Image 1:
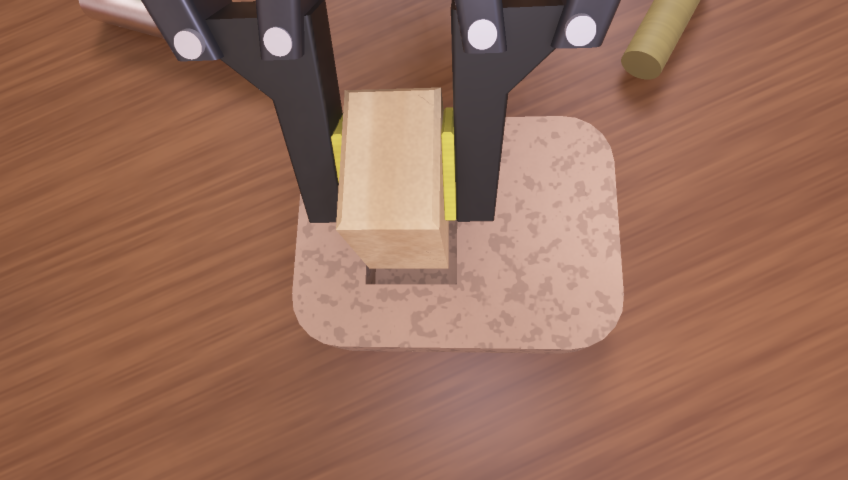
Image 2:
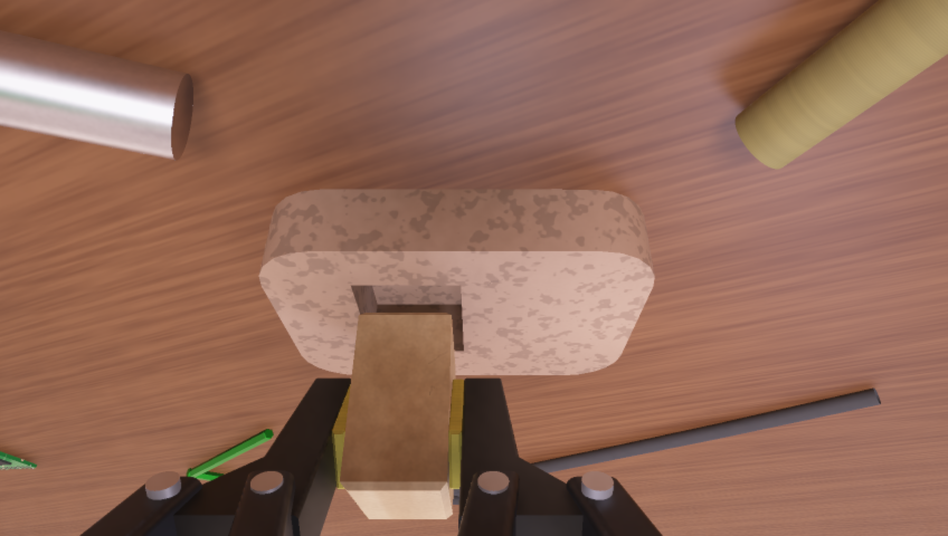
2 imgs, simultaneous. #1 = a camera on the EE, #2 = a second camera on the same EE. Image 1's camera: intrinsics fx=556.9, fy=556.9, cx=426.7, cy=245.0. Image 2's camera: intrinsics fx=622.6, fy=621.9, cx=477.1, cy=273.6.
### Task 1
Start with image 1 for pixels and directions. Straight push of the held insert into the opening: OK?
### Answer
Yes. It's lined up and straight, so push it straight in.
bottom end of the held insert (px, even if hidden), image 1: x=410, y=213
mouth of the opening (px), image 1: x=412, y=222
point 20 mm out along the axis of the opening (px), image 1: x=401, y=193
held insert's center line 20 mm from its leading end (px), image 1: x=399, y=182
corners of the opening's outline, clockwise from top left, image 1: x=371, y=163, x=457, y=162, x=456, y=284, x=365, y=284
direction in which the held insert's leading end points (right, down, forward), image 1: [0.09, 0.25, 0.96]
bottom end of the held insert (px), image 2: x=411, y=340
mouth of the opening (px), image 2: x=412, y=321
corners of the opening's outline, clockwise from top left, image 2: x=350, y=285, x=461, y=285, x=463, y=351, x=372, y=351
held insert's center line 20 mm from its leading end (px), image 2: x=405, y=432
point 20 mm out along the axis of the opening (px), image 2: x=407, y=410
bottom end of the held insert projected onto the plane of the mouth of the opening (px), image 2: x=412, y=320
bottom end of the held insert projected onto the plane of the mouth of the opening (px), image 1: x=413, y=219
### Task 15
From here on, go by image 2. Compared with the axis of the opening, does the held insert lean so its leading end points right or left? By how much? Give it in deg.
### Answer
0 degrees
